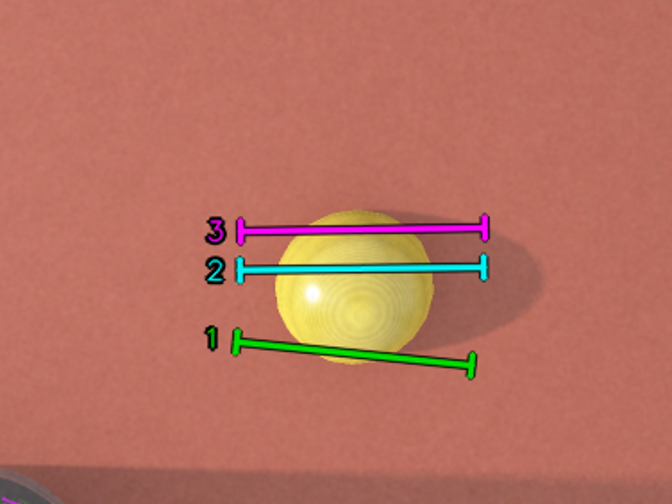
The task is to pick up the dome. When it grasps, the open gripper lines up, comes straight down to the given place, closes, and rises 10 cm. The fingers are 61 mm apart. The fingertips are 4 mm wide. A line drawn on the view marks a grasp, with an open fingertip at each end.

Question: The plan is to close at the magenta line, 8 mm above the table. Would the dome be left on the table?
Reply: Yes.
